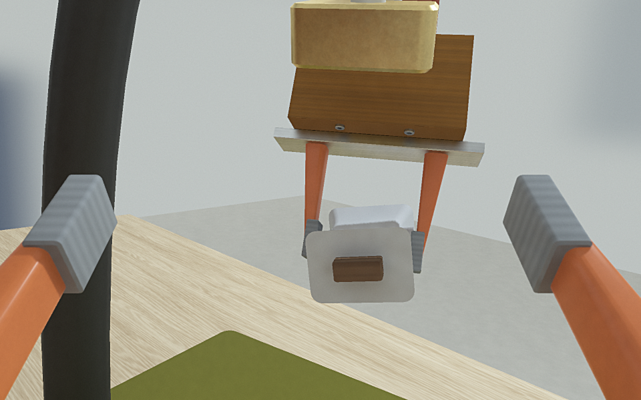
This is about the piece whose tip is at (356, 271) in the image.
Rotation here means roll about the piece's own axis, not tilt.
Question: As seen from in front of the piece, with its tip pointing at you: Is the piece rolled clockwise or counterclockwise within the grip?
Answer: Counterclockwise

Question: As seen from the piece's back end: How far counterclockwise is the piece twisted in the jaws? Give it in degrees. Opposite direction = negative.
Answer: -9
